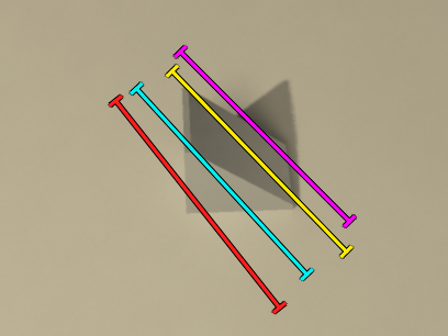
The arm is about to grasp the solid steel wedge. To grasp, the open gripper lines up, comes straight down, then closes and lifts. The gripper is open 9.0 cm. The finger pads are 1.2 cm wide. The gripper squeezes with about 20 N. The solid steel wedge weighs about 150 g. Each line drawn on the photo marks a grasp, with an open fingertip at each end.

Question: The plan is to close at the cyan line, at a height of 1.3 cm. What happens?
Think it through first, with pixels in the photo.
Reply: Open fingertips: (136, 88) and (306, 274)
Way in: clear.
The fingers overlap it by 2.5 cm from their tips.
Width at the pads: 3.2 cm
Once gripped, the pads press on it about 10° from head-on.
Weight: about 150 g
Center of mass: (223, 160), 0.7 cm horizontally from the middle of where it's gripped
The pads can hold that.
Answer: It's held firmly, and lifts cleanly.
